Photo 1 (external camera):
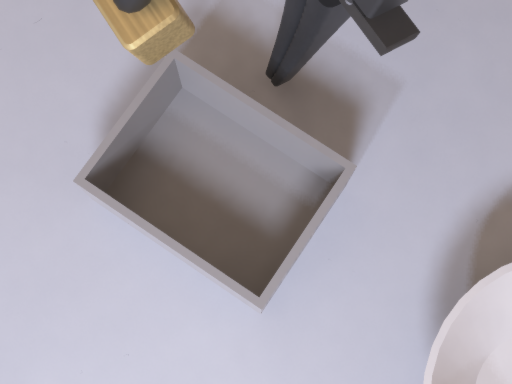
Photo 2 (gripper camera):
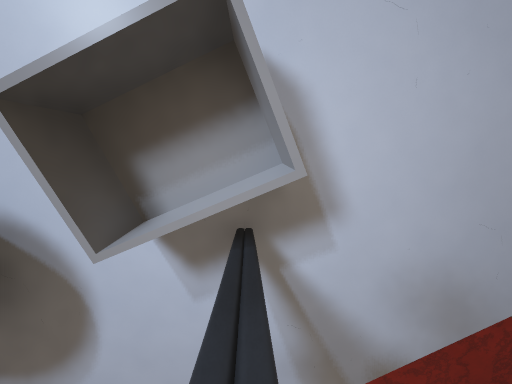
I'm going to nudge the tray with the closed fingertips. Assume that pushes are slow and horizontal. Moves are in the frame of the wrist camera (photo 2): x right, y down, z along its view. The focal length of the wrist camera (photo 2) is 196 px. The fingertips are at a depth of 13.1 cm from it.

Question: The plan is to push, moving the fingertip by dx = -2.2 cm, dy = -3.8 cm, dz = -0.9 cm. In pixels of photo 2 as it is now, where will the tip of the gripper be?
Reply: (208, 175)

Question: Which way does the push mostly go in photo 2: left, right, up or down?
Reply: up

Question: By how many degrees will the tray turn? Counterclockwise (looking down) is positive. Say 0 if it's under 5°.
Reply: 0
